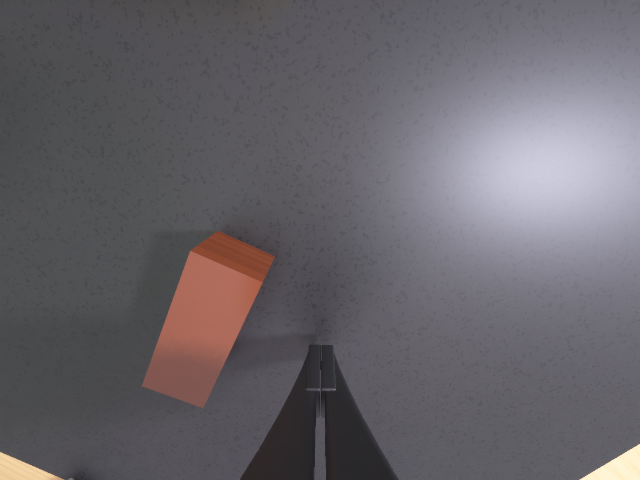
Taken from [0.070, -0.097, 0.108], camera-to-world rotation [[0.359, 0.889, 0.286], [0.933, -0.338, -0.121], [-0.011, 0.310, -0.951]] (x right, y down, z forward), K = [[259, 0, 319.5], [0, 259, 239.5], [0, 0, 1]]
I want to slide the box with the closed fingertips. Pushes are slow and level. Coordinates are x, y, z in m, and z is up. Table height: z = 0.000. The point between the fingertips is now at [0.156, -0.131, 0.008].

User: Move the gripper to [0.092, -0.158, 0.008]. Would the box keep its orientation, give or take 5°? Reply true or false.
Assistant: false

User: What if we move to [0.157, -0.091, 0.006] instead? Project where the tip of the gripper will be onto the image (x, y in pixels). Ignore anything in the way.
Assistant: [400, 330]

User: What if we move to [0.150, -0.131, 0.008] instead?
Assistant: [316, 347]
